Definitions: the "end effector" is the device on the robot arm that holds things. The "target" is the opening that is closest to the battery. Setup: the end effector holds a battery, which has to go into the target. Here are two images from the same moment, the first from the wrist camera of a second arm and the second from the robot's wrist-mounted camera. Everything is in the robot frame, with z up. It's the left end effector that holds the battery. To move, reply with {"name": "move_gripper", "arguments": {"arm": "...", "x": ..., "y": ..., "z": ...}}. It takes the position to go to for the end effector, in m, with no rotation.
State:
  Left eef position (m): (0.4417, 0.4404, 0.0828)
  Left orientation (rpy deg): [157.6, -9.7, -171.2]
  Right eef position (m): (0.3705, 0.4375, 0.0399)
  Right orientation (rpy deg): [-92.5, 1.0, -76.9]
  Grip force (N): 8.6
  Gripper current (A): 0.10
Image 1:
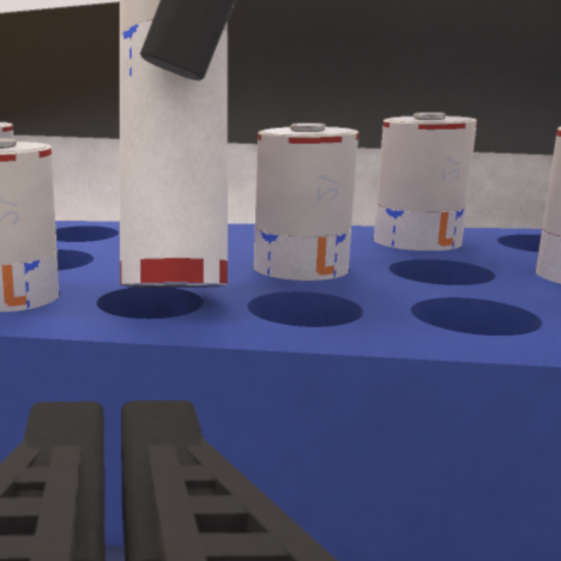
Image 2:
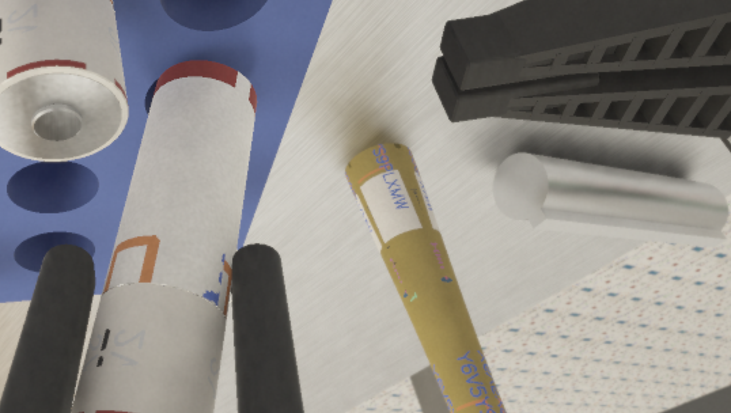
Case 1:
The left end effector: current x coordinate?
0.4417
